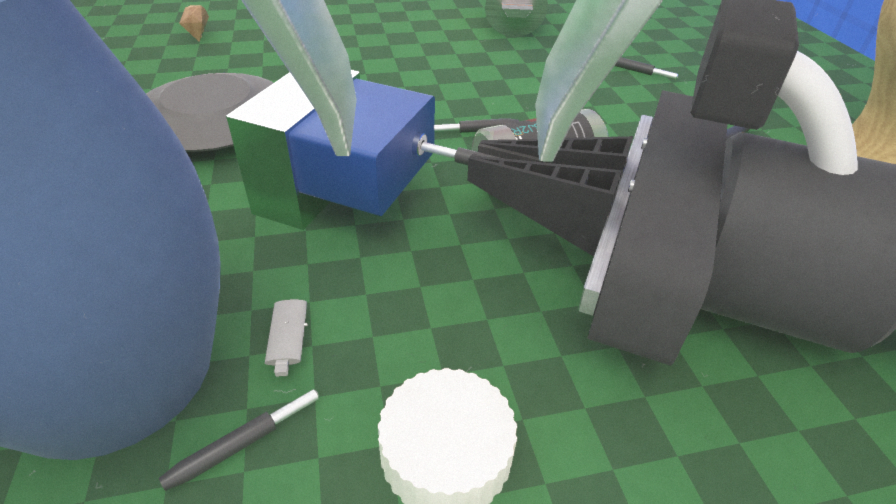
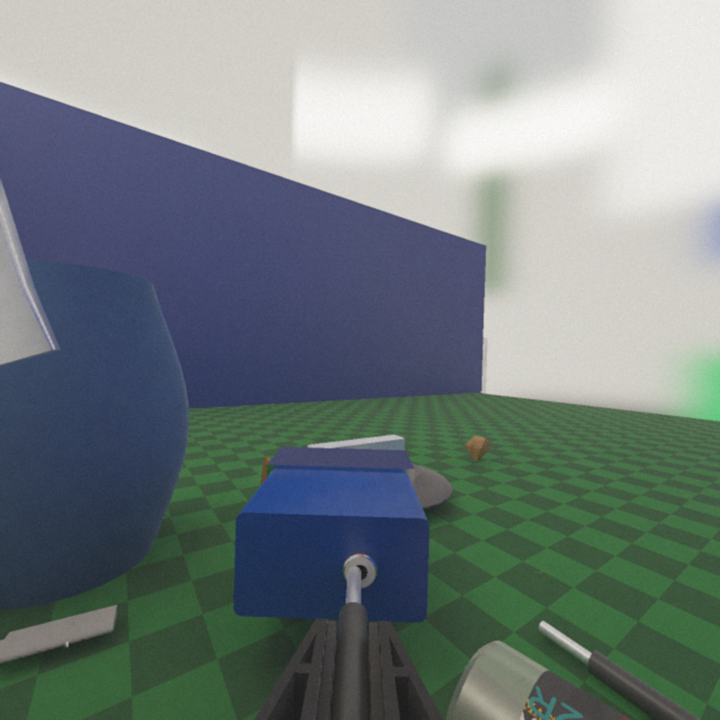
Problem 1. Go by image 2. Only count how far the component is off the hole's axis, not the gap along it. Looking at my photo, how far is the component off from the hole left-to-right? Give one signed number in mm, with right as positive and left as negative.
-1.7 mm
